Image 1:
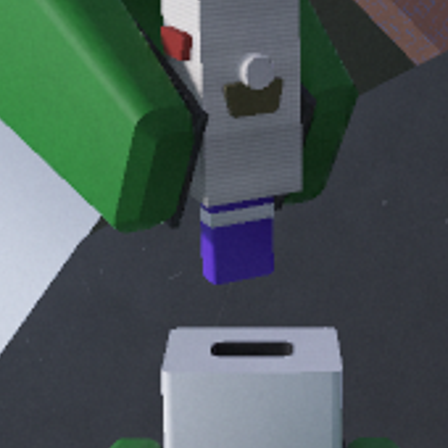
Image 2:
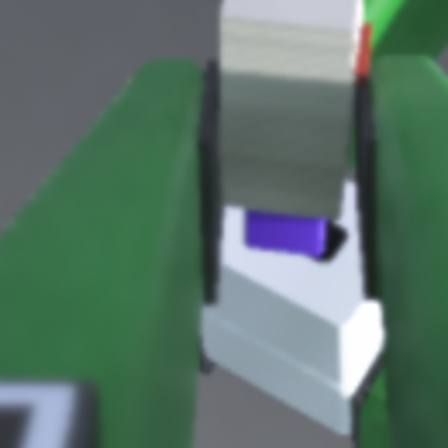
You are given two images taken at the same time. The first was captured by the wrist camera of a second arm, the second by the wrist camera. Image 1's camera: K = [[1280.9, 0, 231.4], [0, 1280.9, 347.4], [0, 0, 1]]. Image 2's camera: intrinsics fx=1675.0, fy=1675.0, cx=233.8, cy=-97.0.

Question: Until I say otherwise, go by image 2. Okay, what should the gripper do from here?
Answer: Swing the held insert's back end 4.1 degrees left and 4.2 degrees to the near side, pivoting on its tip. Turn it 25.3 degrees clockwise, as seen from its back end. Shift the held insert 2 mm right and 5 mm to the far side. Then guide it straight in.
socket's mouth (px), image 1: (252, 349)
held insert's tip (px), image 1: (238, 274)
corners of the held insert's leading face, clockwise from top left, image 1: (201, 275), (262, 264), (275, 273), (213, 286)
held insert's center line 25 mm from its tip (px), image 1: (231, 50)
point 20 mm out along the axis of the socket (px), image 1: (250, 167)
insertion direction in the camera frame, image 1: [0.01, 0.94, 0.33]
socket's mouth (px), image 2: (302, 229)
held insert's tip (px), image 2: (283, 239)
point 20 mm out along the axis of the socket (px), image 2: (295, 109)
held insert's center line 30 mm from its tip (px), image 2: (293, 19)
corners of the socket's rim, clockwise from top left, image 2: (278, 195), (350, 232), (327, 265), (255, 227)
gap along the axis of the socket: 7 mm
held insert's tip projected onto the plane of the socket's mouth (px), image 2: (286, 277)
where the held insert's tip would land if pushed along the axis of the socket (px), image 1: (239, 333)

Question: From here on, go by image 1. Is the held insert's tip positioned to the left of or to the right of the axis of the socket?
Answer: left

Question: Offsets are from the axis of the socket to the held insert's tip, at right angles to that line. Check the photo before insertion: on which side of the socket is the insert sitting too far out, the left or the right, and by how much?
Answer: The left, 1 mm
